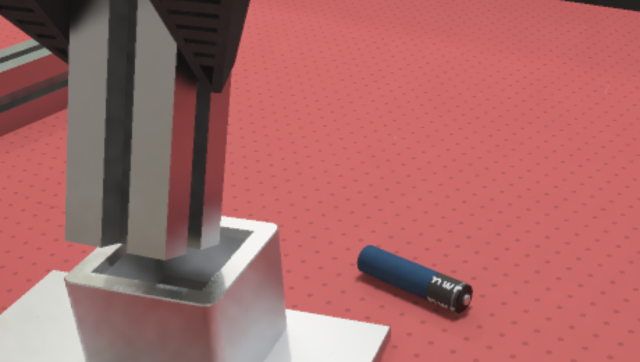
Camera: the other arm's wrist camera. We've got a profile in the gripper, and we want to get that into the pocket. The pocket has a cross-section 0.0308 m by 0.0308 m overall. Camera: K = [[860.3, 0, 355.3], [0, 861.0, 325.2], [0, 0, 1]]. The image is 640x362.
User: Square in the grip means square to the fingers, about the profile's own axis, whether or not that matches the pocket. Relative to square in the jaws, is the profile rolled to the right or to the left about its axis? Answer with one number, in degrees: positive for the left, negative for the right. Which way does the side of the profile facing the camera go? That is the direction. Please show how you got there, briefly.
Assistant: Across its lower end, its midline runs from (98, 233) to (193, 251)
Square in the fingers, that would run from (97, 233) to (193, 251)
So it's rolled about 1° to the left
=> 1
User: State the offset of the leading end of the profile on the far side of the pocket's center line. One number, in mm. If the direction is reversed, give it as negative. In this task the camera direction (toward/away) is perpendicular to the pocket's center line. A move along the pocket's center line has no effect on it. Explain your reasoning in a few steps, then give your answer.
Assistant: Lower end at (145, 242), pocket at (175, 250)
Gap along the axis ≈ 8.5 mm
Pushed straight in, it lands at (150, 269)
Its miss has a component of 14.1 px nearer to the camera
Scale that way ≈ 1.73 px/mm
Offset = 14.1 / 1.73 = 8.2 mm
=> -8.2
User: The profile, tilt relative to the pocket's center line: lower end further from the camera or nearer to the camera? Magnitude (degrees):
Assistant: nearer, 16 degrees
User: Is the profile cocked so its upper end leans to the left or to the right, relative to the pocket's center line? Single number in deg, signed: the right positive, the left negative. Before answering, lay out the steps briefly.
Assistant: Lower end at (145, 242)
50 mm back along its center line: (154, 53)
If it were straight, that would be at (110, 61)
The difference has a component of 44.9 px to the right
At about 4.08 px/mm, that's 44.9 / 4.08 = 11.0 mm
Its upper end leans asin(11.0 / 50) = 13° that way, so its lower end points to the left
=> 13
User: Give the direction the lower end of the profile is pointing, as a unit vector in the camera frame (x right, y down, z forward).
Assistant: [-0.11, 0.96, 0.27]
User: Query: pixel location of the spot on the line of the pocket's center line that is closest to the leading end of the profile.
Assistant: (171, 224)
